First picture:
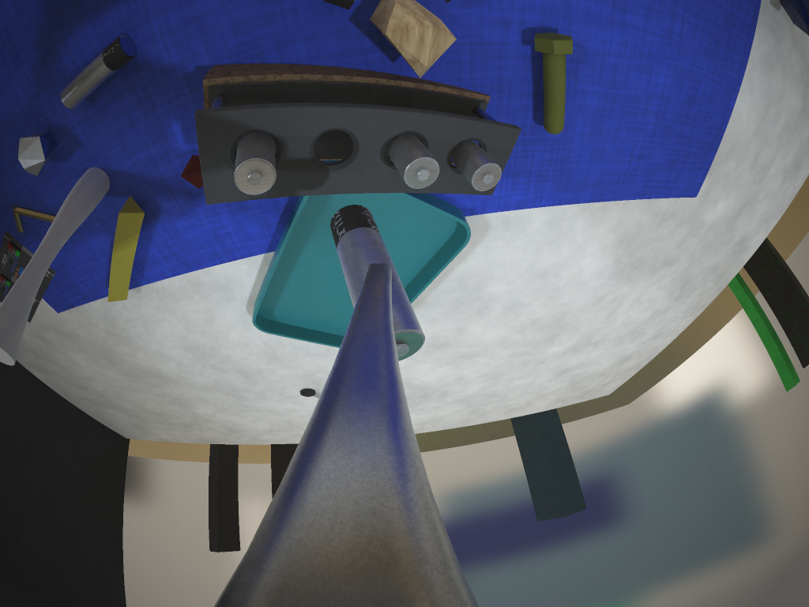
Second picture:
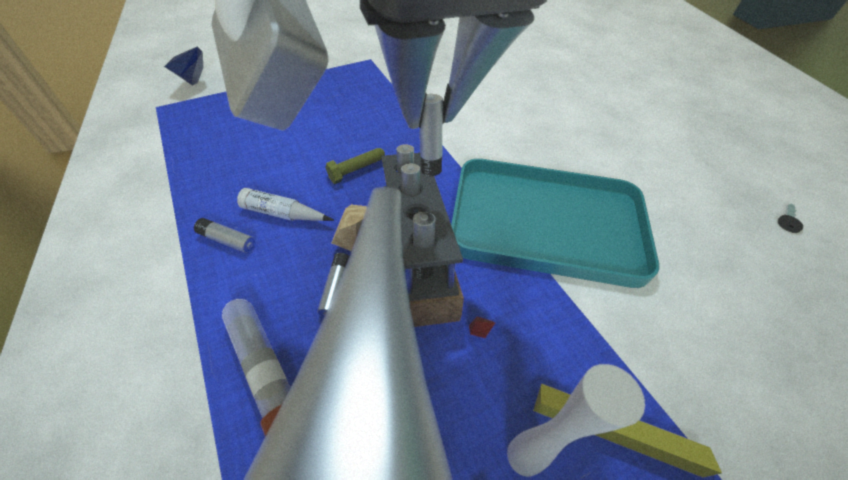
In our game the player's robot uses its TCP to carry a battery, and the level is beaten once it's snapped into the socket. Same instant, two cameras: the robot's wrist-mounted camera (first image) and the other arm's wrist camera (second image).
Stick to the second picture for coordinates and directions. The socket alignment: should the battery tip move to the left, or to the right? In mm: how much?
left, 9.7 mm
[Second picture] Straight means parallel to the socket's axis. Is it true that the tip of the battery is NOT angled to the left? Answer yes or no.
yes
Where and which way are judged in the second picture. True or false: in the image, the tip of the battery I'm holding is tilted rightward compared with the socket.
True
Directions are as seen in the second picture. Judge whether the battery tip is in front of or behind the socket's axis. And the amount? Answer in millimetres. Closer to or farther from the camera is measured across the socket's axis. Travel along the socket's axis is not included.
behind, 2.7 mm
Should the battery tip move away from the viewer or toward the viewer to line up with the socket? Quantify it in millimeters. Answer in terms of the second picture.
toward, 2.7 mm
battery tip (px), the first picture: (351, 221)
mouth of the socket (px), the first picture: (334, 149)
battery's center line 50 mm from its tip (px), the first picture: (397, 348)
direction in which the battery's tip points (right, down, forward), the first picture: [-0.32, -0.75, 0.58]
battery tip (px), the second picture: (431, 170)
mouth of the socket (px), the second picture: (416, 211)
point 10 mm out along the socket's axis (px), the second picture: (416, 200)
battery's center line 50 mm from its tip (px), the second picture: (430, 98)
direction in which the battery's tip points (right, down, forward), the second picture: [0.04, 0.73, 0.68]
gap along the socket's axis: 32.9 mm
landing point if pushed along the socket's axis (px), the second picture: (430, 209)
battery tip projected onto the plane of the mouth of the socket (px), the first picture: (334, 171)
